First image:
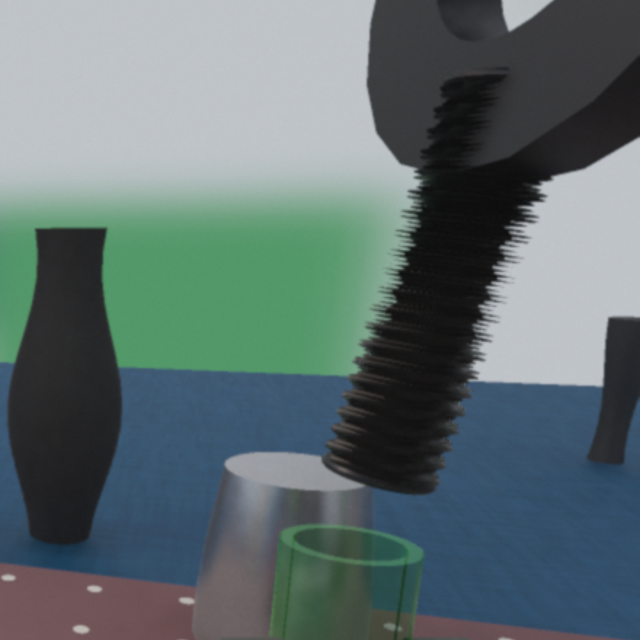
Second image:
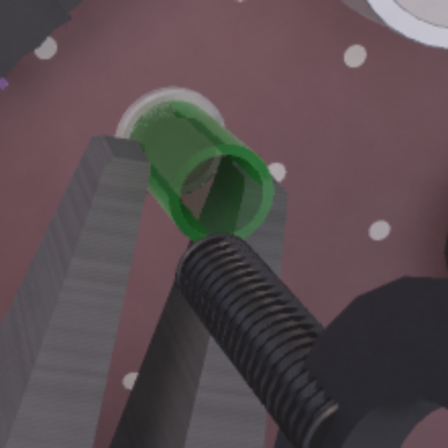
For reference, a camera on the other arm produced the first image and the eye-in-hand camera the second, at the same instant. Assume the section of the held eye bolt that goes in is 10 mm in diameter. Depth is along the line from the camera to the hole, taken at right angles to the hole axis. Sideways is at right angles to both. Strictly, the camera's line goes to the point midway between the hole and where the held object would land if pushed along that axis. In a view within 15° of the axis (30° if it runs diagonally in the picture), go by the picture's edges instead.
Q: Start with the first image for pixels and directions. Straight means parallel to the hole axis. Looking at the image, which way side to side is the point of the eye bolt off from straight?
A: Left
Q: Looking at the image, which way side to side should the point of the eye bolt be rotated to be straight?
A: Right
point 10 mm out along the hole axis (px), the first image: (360, 448)
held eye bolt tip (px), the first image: (375, 476)
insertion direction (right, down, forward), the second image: [-0.08, -0.36, 0.93]
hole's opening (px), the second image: (221, 196)
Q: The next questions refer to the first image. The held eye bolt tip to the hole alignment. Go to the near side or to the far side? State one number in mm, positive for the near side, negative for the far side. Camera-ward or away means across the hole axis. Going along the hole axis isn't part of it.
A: -6.6
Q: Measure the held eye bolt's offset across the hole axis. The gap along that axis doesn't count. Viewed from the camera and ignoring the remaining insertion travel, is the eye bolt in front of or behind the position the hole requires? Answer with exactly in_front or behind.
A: in_front
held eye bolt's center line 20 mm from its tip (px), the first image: (453, 254)
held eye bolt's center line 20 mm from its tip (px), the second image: (289, 360)
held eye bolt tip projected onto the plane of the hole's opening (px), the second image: (193, 242)
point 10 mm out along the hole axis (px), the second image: (246, 222)
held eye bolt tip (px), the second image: (213, 267)
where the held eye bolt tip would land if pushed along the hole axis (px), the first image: (364, 565)
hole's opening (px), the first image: (349, 543)
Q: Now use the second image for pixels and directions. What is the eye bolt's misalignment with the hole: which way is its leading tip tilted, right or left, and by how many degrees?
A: Left, 7 degrees
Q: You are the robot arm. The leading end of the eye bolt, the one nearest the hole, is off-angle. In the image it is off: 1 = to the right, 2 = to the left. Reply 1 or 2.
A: 2
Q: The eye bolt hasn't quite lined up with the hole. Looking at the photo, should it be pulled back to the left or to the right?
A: It should be pulled back to the right.
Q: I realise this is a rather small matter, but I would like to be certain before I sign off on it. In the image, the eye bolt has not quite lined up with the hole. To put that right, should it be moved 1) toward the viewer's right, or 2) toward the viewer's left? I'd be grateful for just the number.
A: 1
